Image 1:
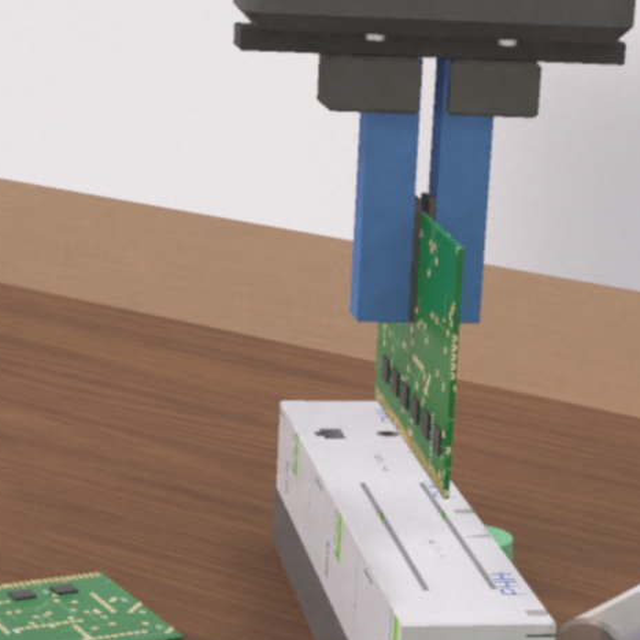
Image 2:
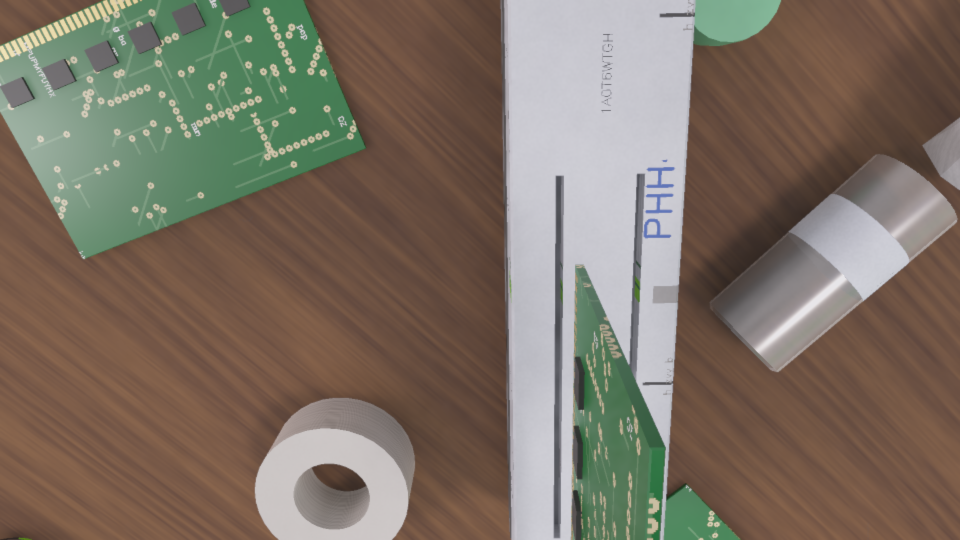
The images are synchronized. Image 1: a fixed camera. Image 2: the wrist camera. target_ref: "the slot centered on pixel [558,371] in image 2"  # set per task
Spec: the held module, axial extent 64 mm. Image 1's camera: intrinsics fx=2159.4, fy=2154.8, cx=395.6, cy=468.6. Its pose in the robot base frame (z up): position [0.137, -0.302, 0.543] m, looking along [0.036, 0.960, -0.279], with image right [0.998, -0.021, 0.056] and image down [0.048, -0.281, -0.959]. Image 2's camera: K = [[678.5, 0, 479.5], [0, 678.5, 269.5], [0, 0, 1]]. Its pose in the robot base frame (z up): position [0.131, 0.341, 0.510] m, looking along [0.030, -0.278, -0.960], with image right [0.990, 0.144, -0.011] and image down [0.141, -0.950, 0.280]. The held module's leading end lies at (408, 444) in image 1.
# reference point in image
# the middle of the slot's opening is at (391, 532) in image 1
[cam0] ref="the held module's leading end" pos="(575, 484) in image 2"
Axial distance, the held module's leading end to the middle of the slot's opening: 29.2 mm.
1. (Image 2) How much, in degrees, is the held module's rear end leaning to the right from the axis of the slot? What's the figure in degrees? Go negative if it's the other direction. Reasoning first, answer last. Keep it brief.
Leading end at (575, 484)
10 mm back along its center line: (581, 514)
If it were straight, that would be at (581, 514)
The difference has a component of 0.5 px to the left
At about 5.15 px/mm, that's 0.5 / 5.15 = 0.1 mm
Its rear end leans asin(0.1 / 10) = 1° that way, so its leading end points to the right
=> -1
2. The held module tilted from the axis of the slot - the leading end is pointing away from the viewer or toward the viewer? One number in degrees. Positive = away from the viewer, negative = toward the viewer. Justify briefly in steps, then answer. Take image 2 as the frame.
Leading end at (575, 484)
10 mm back along its center line: (581, 514)
If it were straight, that would be at (581, 514)
The difference has a component of 0.4 px away from the viewer
At about 4.41 px/mm, that's 0.4 / 4.41 = 0.1 mm
Its rear end leans asin(0.1 / 10) = 1° that way, so its leading end points toward the viewer
=> -1
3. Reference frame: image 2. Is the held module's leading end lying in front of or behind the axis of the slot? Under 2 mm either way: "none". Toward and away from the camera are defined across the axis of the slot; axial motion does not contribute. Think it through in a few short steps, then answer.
Image 2: leading end at (575, 484), slot at (558, 371)
Image 1: leading end at (408, 444), slot at (391, 532)
Let g be the gap along the axis, d the offset away from image 2's camera, and s the offset to the right in image 2
s ≈ -1.8 mm
In image 2 it looks 23.5 mm out along the axis: 0.43 g + 0.9 d + 0.01 s = 23.5
In image 1 it looks 24.1 mm out along the axis: 0.95 g - 0.28 d + 0.12 s = 24.1
Solving: g = 29.2 mm, d = 12.2 mm
=> behind
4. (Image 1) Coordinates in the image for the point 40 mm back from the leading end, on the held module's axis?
(416, 300)
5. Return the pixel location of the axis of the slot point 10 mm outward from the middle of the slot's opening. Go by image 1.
(393, 498)
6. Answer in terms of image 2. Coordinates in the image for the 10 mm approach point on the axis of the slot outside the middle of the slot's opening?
(562, 389)
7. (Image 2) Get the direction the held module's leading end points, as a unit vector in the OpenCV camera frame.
[0.02, -0.29, 0.96]
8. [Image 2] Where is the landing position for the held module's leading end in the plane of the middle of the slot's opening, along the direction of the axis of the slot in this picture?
(560, 416)
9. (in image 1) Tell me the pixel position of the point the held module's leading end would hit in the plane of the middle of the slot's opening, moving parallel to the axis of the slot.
(402, 546)
